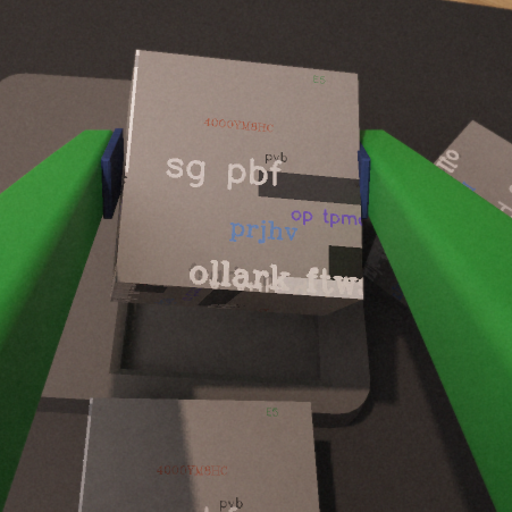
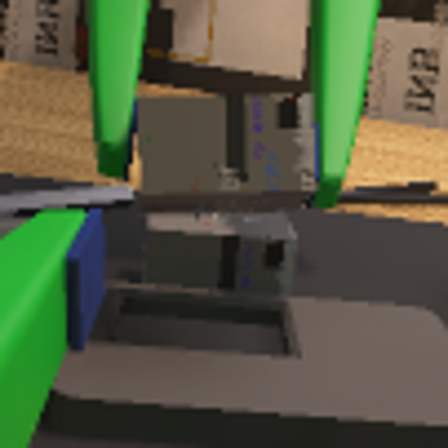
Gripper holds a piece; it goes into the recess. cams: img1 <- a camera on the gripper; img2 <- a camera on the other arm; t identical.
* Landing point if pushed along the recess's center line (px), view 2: (211, 321)
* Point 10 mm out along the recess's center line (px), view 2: (206, 282)
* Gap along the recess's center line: 30.7 mm
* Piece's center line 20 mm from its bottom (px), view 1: (242, 175)

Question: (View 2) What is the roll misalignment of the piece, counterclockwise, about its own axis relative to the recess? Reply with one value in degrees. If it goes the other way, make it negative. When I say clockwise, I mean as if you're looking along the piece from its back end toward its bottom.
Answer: 2

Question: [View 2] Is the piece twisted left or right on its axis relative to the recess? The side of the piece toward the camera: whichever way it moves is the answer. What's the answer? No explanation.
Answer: Right
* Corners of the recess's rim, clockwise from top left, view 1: (140, 196), (313, 207), (322, 376), (119, 364)

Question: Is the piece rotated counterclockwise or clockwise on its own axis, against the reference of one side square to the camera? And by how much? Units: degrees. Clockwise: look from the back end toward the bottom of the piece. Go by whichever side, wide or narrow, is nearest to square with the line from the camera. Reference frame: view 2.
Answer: Counterclockwise, 3°
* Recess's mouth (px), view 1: (224, 279)
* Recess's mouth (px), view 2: (203, 320)
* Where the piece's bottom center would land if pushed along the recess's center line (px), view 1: (214, 278)
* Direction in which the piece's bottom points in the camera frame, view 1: [-0.16, 0.36, 0.92]
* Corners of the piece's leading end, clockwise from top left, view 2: (139, 194), (316, 190), (296, 211), (140, 215)
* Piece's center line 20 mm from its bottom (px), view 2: (221, 124)
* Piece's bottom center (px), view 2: (223, 203)

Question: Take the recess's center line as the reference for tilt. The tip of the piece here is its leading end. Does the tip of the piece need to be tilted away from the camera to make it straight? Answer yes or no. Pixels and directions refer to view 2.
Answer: yes

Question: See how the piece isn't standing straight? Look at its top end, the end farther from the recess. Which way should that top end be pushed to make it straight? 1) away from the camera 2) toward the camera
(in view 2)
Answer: 2
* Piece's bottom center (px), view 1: (223, 203)

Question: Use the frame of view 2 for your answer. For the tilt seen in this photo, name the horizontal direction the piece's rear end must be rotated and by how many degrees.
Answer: Right, 7°

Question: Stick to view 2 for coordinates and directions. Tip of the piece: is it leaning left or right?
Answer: Right.

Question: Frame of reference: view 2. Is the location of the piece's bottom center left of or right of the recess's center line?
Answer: Right

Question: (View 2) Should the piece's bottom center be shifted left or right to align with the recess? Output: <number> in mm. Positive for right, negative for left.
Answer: -2.2

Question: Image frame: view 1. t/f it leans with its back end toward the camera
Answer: true

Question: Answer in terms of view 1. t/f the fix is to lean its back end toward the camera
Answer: false

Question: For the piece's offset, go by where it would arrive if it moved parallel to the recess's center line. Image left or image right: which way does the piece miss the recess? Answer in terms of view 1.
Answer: Image left
